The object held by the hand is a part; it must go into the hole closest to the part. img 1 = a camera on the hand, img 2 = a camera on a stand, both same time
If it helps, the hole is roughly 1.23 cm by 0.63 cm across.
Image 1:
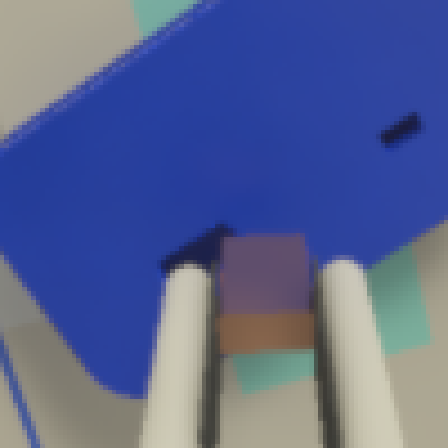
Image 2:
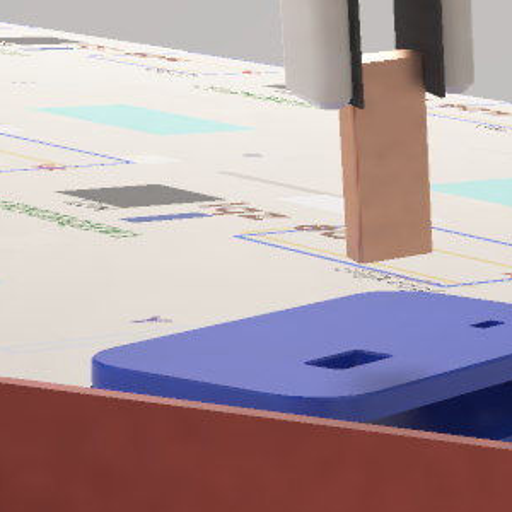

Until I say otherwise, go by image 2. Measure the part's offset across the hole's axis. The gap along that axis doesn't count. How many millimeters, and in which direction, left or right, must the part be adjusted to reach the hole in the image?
5.4 mm, left
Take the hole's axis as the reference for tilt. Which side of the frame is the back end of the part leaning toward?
Left
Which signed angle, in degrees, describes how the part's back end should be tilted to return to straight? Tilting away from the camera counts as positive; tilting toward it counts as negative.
+6°
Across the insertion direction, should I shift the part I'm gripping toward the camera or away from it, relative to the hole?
I should shift it toward the camera.
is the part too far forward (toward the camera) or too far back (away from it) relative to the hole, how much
too far back, 7.1 mm
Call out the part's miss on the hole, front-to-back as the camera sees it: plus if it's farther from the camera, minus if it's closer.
+7.1 mm
